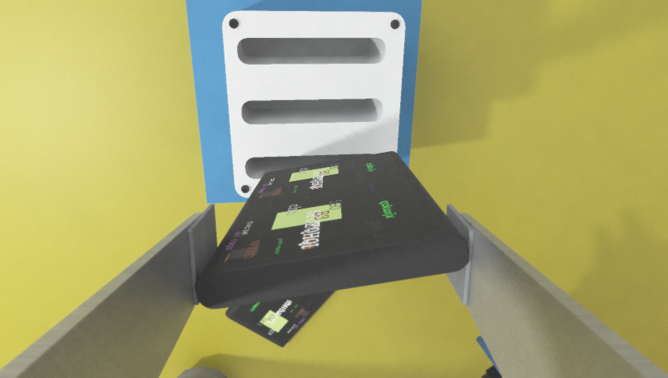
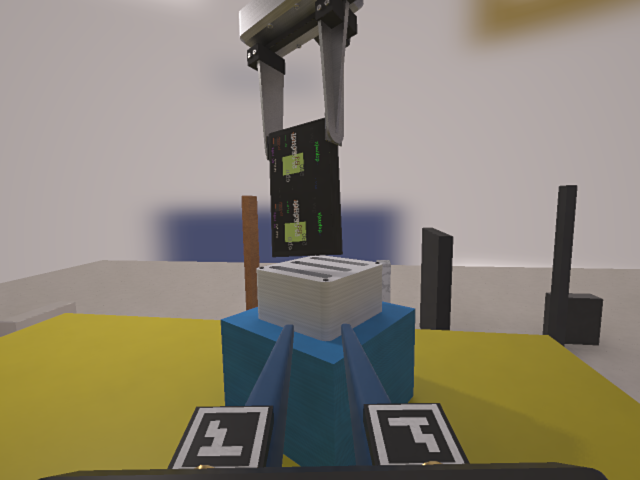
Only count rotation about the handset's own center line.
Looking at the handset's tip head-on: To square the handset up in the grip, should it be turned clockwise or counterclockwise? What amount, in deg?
Counterclockwise, 10°
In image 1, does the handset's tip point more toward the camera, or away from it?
Away
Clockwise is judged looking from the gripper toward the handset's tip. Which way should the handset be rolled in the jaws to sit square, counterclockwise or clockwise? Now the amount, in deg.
Clockwise, 10°
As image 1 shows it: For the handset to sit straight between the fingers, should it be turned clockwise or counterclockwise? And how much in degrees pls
Clockwise, 10°
